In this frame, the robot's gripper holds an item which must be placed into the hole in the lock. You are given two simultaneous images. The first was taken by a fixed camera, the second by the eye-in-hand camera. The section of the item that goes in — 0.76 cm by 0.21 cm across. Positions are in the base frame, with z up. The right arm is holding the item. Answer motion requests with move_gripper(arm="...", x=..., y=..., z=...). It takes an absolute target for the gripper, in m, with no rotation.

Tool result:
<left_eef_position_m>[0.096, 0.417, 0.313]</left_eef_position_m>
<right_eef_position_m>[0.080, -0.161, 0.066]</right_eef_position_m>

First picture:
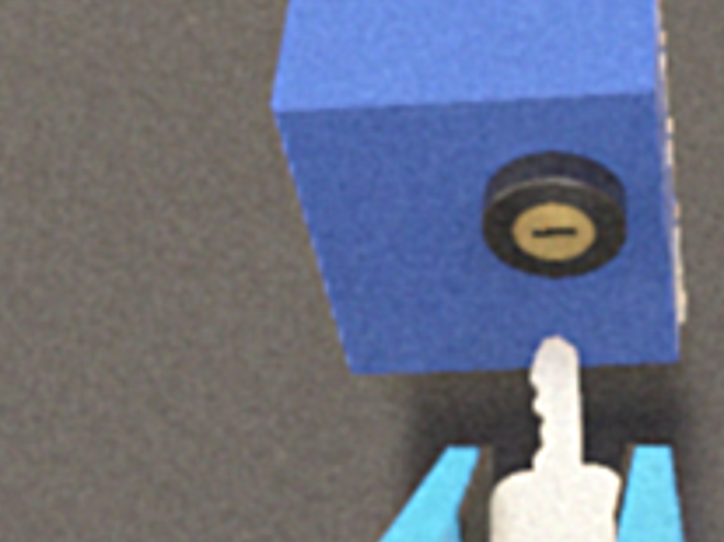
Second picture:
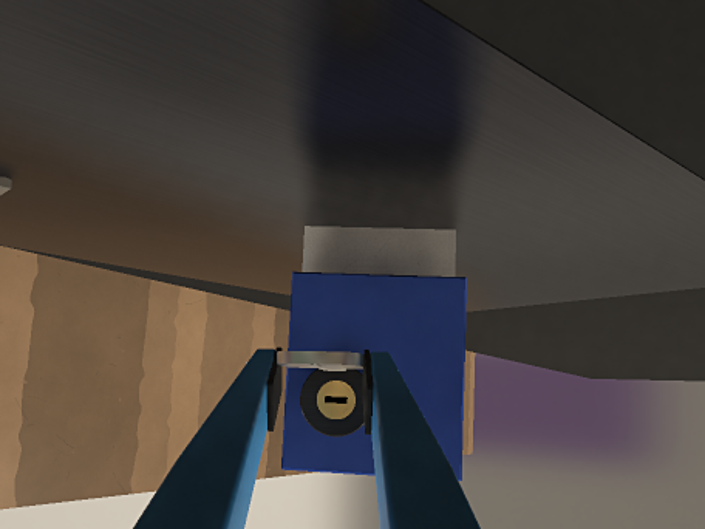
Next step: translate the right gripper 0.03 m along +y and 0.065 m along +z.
move_gripper(arm="right", x=0.080, y=-0.131, z=0.131)
